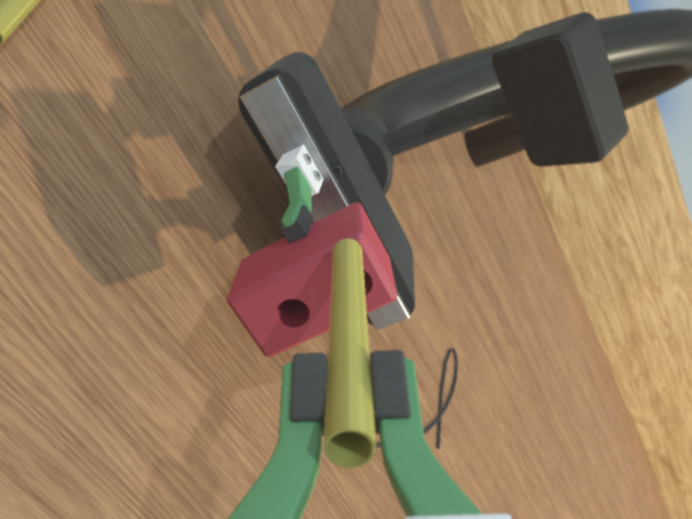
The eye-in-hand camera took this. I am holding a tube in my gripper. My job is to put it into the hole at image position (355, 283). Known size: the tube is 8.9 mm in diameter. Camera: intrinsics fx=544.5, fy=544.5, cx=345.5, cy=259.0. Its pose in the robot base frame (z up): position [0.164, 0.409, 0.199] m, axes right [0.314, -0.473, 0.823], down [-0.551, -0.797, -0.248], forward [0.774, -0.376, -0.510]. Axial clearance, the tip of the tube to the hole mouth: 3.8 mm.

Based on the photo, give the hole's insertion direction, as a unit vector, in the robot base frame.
[0.93, 0.00, -0.37]

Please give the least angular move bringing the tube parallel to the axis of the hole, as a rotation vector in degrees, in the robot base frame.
[0, 1, 0]

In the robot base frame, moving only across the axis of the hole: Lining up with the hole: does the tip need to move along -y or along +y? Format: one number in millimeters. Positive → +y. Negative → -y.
-12.8

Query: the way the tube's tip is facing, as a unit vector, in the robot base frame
[0.93, -0.01, -0.36]

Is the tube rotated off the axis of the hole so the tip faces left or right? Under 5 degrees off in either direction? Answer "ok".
ok

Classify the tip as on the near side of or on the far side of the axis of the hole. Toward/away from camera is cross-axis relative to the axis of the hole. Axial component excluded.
Near side

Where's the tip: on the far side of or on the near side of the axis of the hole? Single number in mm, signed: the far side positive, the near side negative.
-13.2

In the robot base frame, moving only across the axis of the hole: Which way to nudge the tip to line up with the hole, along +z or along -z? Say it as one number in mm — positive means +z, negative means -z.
-3.5

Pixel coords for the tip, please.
[347, 251]

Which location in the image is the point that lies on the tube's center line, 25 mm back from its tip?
[348, 290]

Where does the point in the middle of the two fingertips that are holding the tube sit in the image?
[348, 361]

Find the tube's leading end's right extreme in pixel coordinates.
[362, 251]

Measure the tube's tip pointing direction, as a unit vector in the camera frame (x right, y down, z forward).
[0.00, -0.42, 0.91]

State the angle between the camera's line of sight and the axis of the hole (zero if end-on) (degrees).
27

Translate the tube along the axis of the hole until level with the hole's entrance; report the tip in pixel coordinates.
[347, 247]
